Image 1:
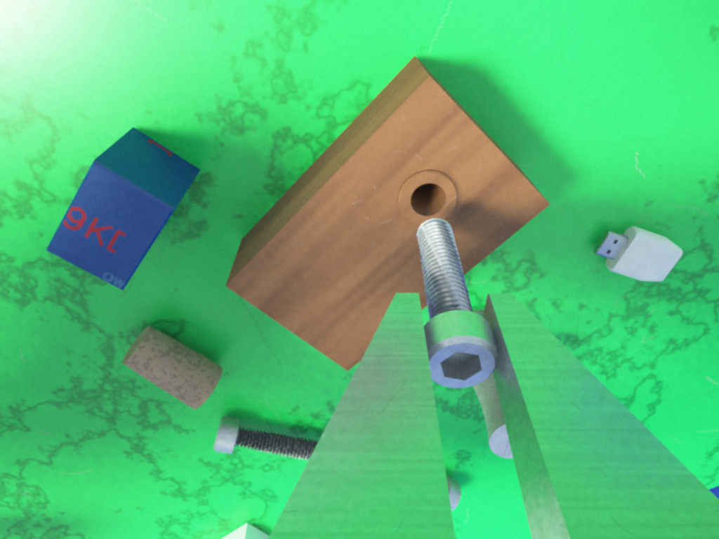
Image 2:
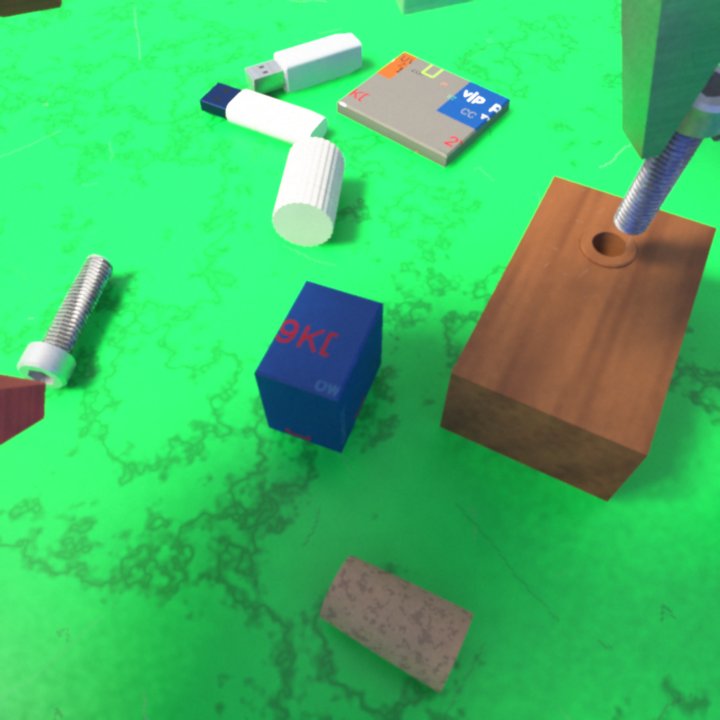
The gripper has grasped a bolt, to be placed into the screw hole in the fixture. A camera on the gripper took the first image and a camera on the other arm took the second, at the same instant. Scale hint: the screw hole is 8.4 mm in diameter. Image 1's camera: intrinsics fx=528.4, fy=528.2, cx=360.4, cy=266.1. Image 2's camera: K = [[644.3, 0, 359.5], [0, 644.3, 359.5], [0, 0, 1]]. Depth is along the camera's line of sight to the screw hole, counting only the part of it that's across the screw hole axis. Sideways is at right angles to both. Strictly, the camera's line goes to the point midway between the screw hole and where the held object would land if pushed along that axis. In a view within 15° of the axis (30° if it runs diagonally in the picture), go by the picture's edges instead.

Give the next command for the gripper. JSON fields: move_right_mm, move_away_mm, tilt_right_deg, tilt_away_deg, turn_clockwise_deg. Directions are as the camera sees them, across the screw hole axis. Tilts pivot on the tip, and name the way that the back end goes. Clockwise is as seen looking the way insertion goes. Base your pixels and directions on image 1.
{"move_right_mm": 1.1, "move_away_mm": -3.0, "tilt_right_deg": 4, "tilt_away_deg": -6, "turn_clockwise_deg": 0}
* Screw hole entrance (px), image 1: [428, 199]
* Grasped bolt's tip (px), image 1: [434, 232]
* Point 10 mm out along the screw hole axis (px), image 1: [434, 218]
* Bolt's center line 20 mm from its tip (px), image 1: [446, 290]
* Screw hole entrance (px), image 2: [609, 244]
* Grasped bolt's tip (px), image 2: [630, 222]
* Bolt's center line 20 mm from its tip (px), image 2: [666, 160]
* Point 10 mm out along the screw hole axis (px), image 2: [622, 214]
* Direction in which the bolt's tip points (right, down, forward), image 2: [0.01, 0.44, 0.90]
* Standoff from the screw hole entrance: 10 mm
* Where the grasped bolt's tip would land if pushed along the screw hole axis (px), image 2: [615, 253]
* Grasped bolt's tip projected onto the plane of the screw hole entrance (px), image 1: [427, 212]
